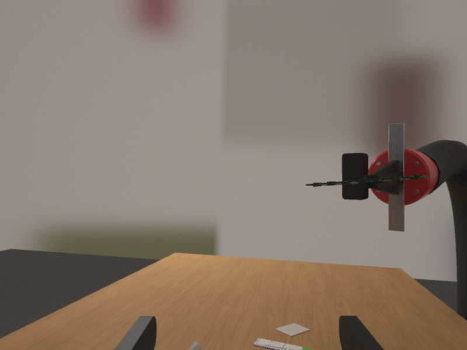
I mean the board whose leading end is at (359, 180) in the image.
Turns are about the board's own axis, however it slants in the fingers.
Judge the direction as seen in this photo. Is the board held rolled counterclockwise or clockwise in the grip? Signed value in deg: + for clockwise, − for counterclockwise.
-6
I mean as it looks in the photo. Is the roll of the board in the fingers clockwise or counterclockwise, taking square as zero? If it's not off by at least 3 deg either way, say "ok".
Counterclockwise
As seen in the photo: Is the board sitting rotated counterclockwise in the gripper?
Yes
